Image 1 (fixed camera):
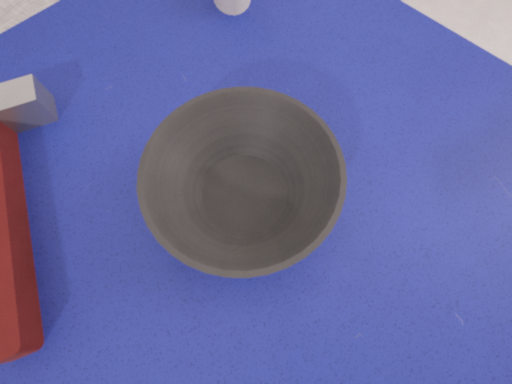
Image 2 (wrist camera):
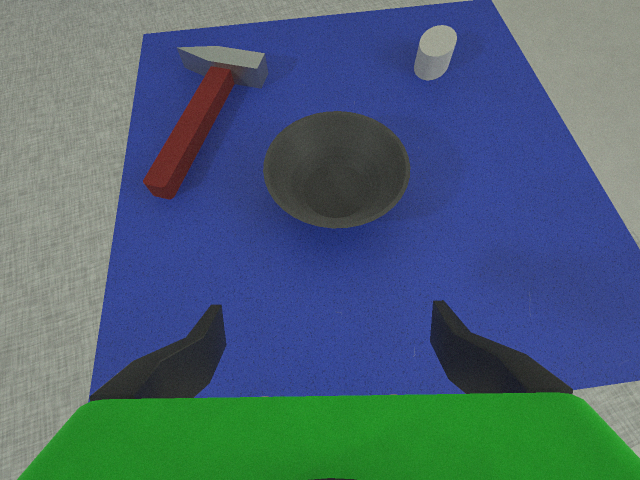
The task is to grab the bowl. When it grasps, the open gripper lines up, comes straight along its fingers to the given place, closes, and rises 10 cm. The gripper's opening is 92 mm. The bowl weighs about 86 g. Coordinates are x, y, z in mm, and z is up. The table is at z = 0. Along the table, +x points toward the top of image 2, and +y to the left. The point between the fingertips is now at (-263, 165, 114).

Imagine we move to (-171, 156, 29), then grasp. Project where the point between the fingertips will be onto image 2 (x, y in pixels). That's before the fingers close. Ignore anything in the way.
(339, 232)

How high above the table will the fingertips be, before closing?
29 mm

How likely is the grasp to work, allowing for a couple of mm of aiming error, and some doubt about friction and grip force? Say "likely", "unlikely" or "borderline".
unlikely
